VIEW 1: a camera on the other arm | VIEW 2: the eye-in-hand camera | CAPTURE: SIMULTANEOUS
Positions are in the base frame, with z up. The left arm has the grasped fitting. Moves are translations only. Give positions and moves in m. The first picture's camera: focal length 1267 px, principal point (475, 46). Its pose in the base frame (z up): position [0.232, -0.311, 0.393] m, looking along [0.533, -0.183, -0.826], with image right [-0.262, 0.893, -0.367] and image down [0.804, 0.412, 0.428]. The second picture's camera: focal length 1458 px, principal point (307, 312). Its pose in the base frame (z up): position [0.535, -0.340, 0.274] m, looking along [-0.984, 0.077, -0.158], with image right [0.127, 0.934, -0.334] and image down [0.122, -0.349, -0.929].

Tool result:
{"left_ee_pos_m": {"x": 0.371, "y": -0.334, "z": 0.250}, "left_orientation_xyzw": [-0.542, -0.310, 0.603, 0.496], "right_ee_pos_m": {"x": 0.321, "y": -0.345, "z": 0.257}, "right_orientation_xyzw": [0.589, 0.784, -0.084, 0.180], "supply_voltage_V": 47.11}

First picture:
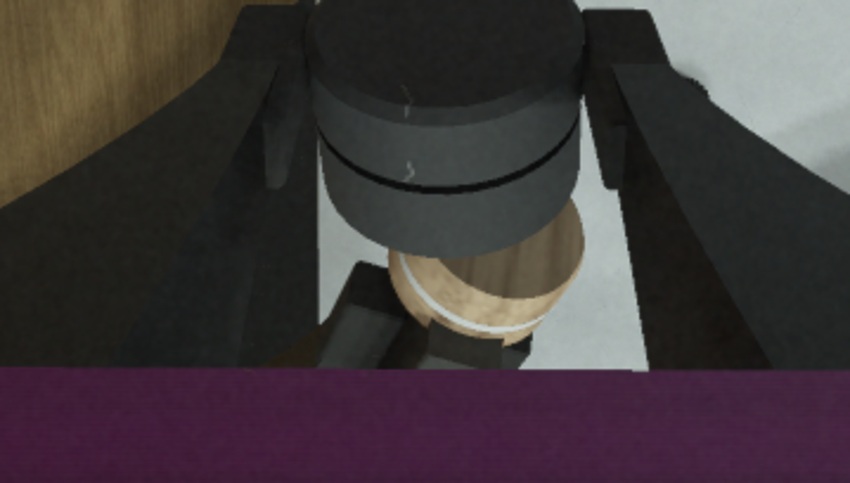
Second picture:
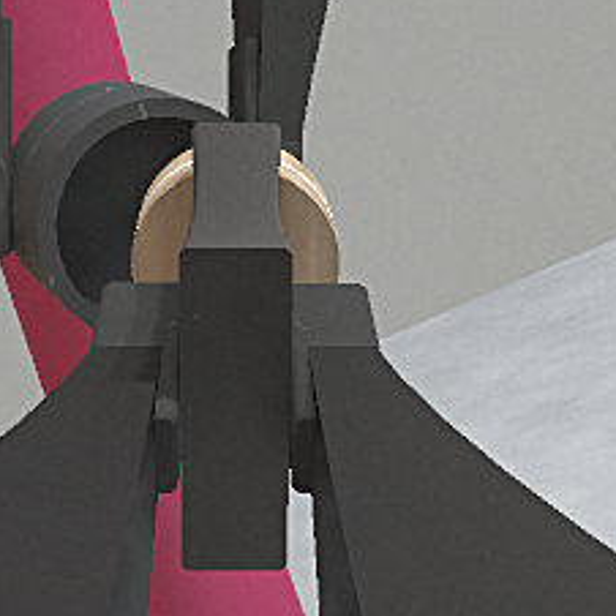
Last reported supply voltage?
47.11 V
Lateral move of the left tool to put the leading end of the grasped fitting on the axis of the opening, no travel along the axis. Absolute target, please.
{"x": 0.373, "y": -0.340, "z": 0.251}
